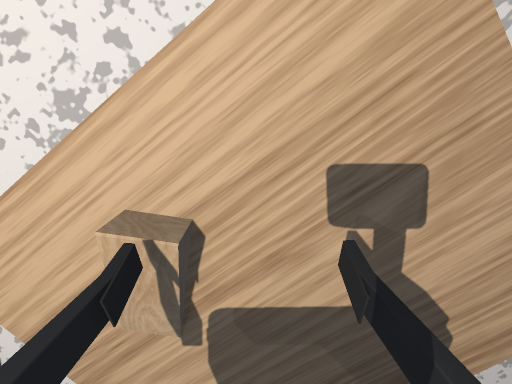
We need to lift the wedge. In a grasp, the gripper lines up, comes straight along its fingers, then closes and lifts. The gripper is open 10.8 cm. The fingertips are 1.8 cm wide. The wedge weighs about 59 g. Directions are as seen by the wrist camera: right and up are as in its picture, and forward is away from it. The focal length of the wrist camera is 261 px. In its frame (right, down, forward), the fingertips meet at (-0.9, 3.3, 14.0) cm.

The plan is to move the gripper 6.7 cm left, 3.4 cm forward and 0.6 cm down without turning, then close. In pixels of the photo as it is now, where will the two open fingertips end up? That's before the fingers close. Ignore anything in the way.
(61, 252) and (222, 250)

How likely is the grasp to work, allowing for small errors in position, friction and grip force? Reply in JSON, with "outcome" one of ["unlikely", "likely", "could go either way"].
{"outcome": "likely"}

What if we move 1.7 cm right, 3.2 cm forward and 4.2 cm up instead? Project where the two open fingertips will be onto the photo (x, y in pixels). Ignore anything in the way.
(186, 180) and (350, 177)
